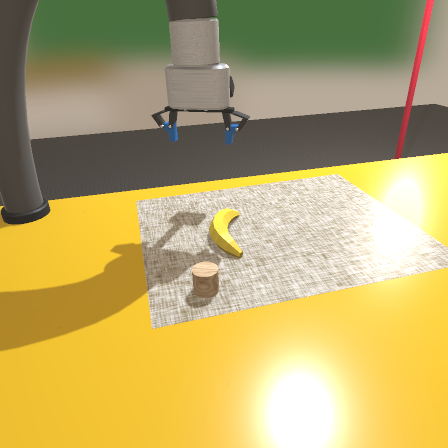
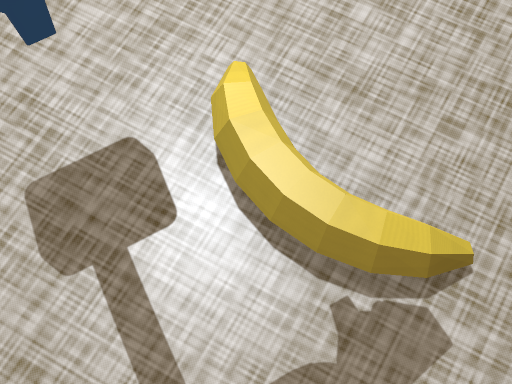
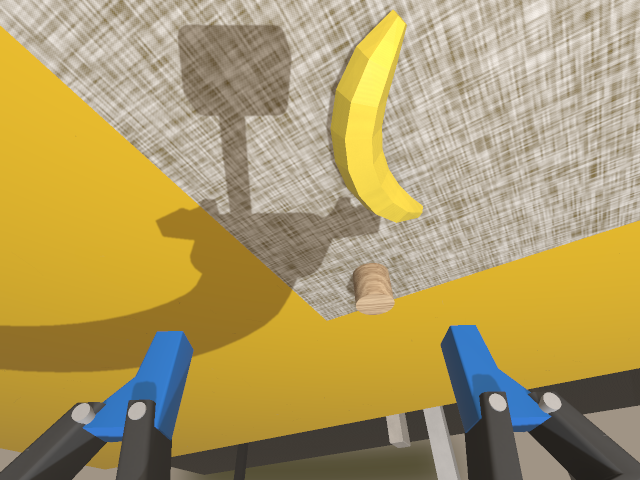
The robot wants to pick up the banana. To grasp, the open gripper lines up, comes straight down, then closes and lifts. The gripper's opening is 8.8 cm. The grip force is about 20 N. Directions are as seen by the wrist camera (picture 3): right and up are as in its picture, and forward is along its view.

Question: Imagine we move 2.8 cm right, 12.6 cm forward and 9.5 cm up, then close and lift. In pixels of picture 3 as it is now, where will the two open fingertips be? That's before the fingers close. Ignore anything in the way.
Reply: (295, 153) and (420, 151)

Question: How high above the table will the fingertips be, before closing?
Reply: 0.9 cm

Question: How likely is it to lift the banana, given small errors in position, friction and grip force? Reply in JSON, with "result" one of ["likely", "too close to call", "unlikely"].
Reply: {"result": "likely"}
